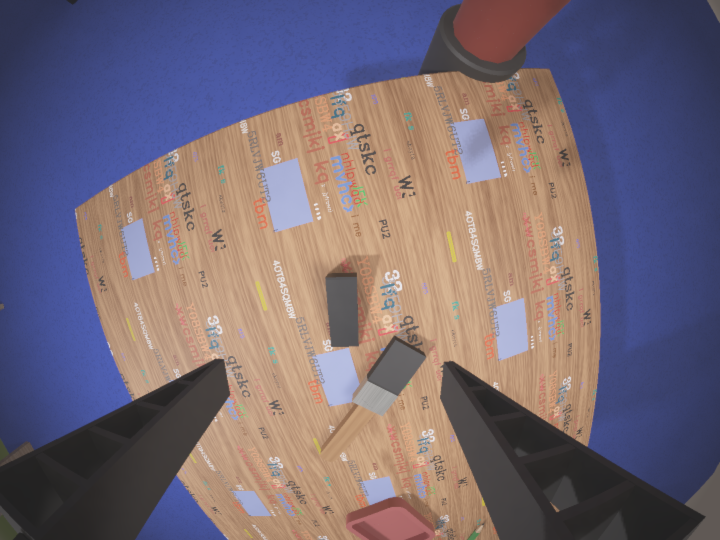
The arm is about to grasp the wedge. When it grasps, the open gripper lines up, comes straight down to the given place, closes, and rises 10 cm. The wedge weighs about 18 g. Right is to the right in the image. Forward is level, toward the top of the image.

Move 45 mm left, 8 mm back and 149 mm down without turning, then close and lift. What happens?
A finger hits the wedge on the way in.

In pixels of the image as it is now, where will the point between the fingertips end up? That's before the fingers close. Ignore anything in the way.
(294, 303)

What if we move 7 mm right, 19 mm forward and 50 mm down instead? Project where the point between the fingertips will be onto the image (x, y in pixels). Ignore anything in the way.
(353, 299)

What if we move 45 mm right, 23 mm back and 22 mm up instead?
(465, 466)
